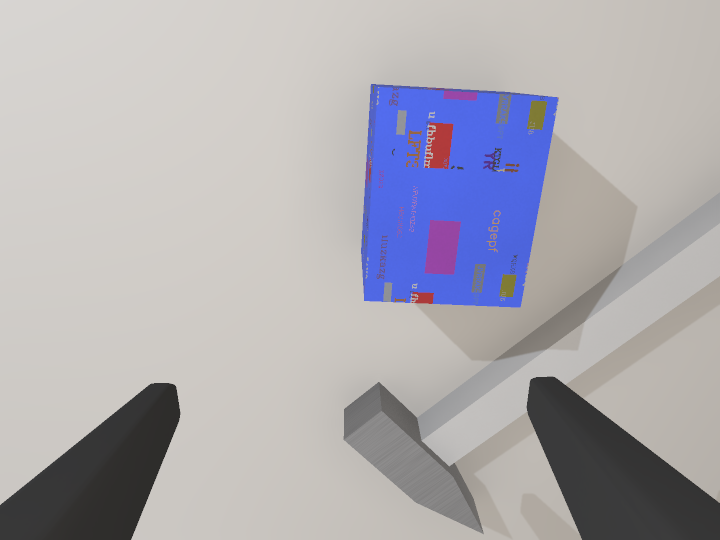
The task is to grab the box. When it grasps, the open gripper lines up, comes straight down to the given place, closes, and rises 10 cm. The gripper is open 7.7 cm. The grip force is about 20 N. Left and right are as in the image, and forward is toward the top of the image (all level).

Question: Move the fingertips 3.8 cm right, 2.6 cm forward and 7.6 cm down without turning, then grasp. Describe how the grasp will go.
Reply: It's held firmly, and lifts cleanly.
